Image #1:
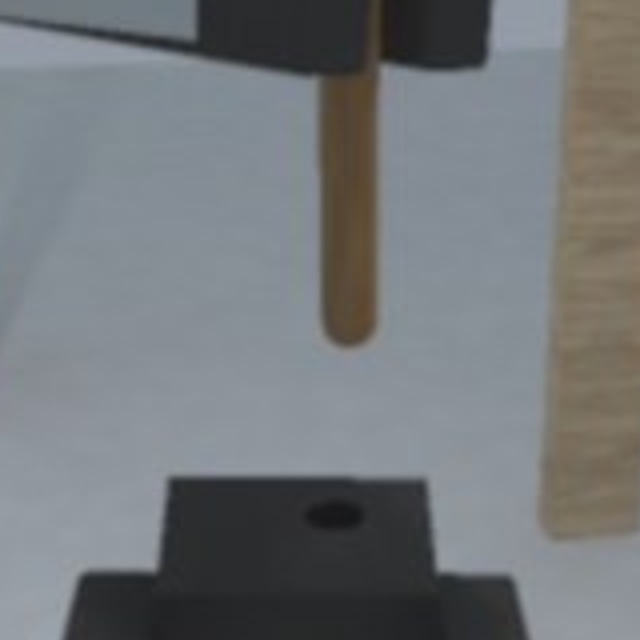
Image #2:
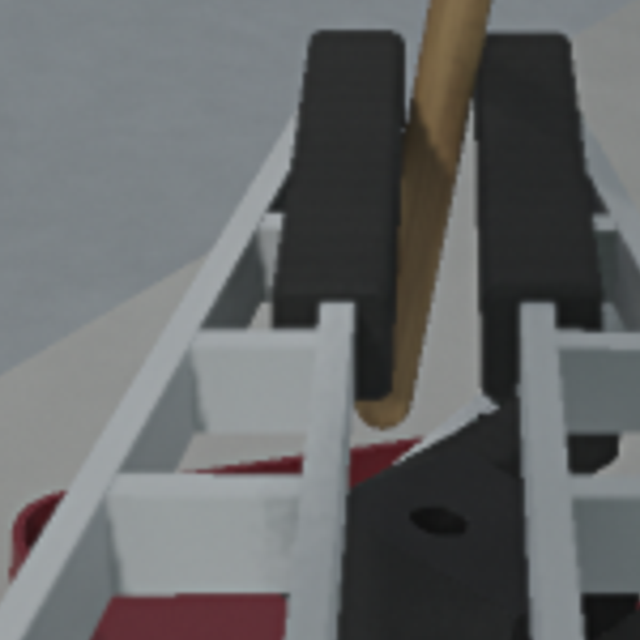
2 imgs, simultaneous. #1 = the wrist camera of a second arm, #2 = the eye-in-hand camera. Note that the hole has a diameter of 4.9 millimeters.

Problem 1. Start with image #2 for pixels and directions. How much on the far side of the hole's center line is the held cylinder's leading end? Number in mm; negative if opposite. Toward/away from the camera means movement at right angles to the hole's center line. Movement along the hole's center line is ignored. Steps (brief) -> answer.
Image #2: leading end at (378, 425), hole at (439, 520)
Image #1: leading end at (349, 345), hole at (334, 514)
Let g be the gap along the axis, d the offset away from image #2's camera, and s the offset to the right in image #2
s ≈ -6.4 mm
In image #2 it looks 6.3 mm out along the axis: 0.88 g + 0.47 d + 0.01 s = 6.3
In image #1 it looks 13.7 mm out along the axis: 0.87 g - 0.39 d - 0.31 s = 13.7
Solving: g = 10.6 mm, d = -6.3 mm
Final answer: -6.3

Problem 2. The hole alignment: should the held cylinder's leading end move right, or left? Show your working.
Leading end at (378, 425), hole at (439, 520)
Gap along the axis ≈ 10.6 mm
Pushed straight in, it lands at (355, 543)
Its miss has a component of 78.1 px left
Scale that way ≈ 12.11 px/mm
Offset = 78.1 / 12.11 = 6.4 mm
Final answer: Right
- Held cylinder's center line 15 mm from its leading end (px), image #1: (348, 167)
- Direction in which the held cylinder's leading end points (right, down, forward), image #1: [0.00, 0.86, 0.50]
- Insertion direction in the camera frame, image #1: [-0.03, 0.85, 0.52]
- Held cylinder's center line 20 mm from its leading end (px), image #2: (422, 196)
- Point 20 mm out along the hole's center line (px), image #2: (483, 303)
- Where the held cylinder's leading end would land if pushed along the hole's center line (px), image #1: (347, 460)

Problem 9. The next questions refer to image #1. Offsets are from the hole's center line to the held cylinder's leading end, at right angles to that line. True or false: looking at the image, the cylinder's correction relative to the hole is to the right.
False
